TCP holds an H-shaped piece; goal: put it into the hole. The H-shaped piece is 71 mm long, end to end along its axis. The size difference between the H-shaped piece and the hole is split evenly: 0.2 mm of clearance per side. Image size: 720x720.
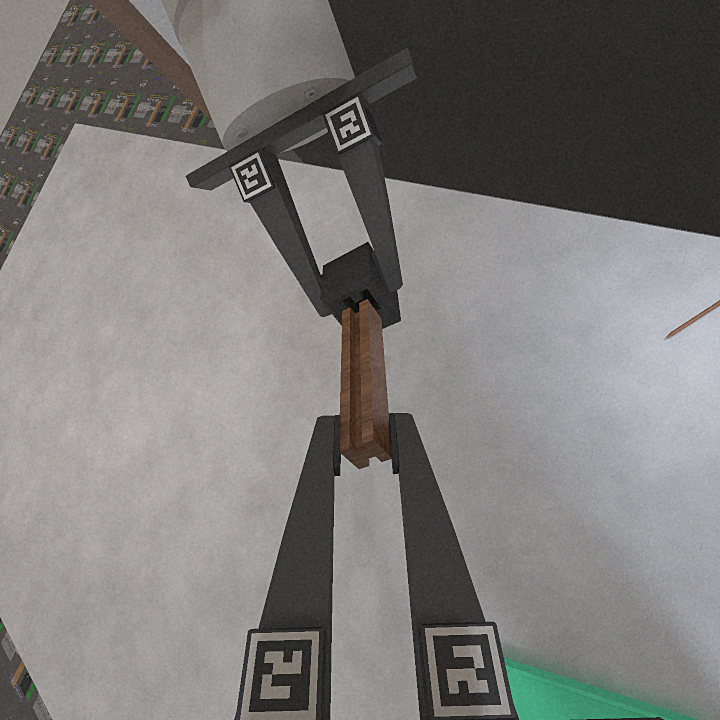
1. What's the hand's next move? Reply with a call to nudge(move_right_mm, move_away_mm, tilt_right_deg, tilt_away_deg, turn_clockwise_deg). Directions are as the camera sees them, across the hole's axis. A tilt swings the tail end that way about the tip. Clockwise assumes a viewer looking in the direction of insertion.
nudge(0.0, 0.0, 0, 0, 0)
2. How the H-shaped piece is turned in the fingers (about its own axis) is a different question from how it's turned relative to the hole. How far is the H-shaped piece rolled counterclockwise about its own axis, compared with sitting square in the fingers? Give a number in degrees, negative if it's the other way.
29
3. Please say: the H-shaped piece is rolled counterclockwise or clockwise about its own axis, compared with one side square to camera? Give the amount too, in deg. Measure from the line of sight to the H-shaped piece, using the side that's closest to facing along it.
counterclockwise, 29°
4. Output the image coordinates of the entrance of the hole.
[361, 304]
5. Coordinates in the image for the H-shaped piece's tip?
[362, 315]
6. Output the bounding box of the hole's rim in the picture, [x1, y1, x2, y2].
[343, 288, 379, 319]
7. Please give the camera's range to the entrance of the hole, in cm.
19.2 cm
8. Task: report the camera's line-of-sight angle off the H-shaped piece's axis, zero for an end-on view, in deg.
39°
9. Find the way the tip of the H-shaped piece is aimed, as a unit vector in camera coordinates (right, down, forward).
[-0.01, -0.71, 0.71]
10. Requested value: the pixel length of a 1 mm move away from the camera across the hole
1.8
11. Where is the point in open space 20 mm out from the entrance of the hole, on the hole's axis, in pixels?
[362, 334]
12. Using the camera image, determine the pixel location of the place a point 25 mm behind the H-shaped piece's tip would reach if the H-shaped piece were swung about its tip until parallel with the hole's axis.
[363, 354]
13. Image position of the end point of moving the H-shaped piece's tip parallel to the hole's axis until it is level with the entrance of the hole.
[361, 304]
